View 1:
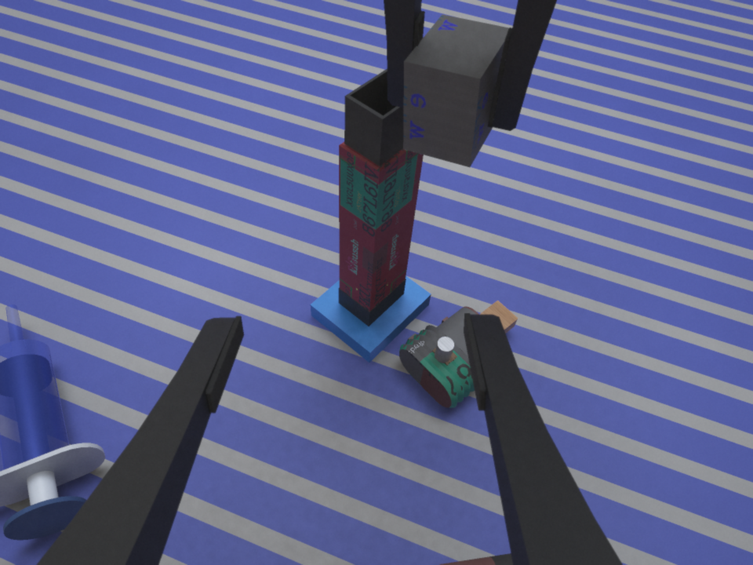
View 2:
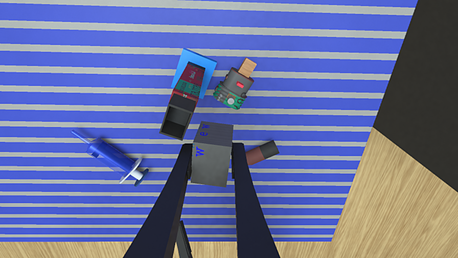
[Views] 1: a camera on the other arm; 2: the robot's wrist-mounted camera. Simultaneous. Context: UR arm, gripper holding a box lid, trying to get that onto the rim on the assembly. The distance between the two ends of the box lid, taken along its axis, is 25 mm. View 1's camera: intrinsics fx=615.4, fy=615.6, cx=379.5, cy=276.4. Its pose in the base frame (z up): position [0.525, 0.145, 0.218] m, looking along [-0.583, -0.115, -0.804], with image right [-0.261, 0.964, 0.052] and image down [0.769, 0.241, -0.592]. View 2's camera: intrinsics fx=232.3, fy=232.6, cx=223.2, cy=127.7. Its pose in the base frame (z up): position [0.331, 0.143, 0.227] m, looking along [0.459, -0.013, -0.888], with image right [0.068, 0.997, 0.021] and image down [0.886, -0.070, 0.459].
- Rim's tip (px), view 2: (175, 123)
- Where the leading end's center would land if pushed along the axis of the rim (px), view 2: (215, 140)
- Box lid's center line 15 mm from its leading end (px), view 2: (212, 155)
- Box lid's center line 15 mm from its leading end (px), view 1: (456, 81)
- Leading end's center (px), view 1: (452, 132)
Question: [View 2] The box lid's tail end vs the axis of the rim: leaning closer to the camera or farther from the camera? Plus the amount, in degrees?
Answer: 1° closer
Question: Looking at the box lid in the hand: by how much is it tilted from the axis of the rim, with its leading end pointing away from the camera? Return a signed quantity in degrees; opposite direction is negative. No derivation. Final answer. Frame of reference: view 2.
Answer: 1
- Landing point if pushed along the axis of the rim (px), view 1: (451, 136)
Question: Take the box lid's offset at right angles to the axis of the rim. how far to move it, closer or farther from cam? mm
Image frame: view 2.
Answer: closer, 6 mm
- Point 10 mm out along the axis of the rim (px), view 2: (172, 131)
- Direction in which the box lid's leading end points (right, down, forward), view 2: [0.07, -0.42, 0.90]
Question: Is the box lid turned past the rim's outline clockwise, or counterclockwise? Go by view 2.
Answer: counterclockwise
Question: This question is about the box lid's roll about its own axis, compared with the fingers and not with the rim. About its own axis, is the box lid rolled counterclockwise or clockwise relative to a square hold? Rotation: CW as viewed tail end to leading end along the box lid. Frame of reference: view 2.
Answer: Clockwise
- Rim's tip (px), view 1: (386, 91)
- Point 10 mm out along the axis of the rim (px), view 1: (388, 60)
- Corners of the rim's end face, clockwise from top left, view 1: (344, 95), (390, 66), (427, 87), (382, 119)
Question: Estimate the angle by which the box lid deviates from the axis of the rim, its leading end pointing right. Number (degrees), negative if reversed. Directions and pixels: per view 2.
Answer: 6
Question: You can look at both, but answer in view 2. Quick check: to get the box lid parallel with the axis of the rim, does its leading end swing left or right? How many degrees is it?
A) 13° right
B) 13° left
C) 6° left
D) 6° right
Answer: C
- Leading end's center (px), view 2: (215, 141)
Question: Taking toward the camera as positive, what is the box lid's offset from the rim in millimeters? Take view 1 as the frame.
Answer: 16 mm
